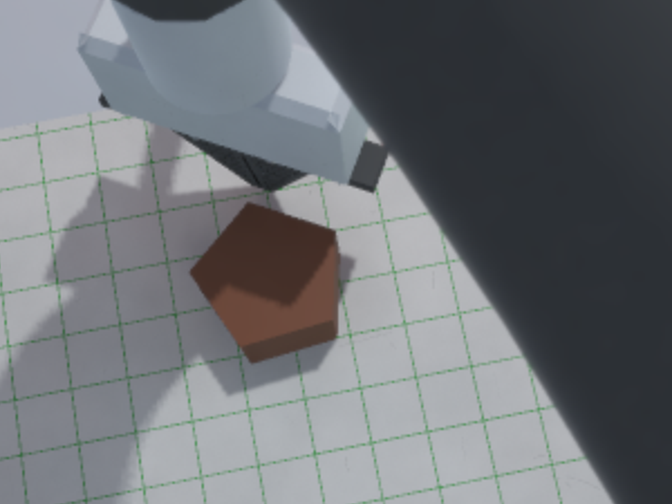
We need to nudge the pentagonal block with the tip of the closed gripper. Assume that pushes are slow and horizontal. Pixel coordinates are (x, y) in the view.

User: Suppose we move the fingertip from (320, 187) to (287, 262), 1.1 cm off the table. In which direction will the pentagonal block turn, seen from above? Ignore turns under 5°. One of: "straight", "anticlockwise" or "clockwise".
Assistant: straight
